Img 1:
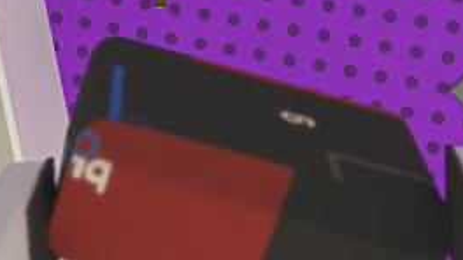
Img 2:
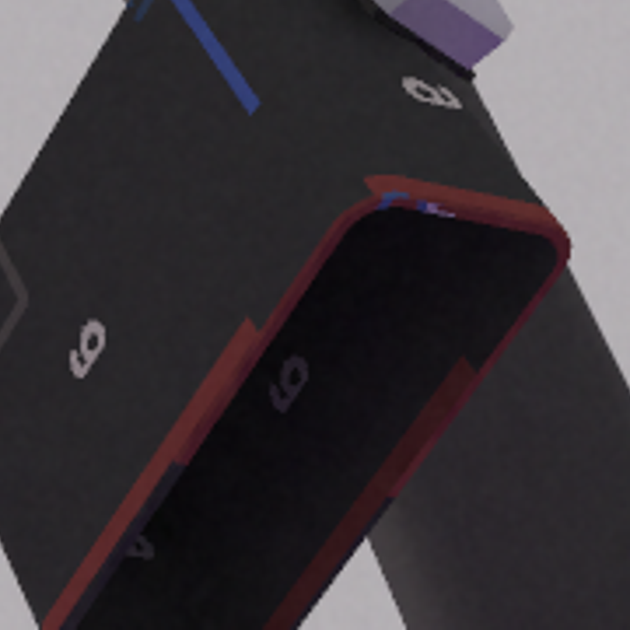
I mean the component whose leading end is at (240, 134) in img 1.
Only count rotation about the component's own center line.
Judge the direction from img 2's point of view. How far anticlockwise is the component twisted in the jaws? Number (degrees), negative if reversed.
19.5
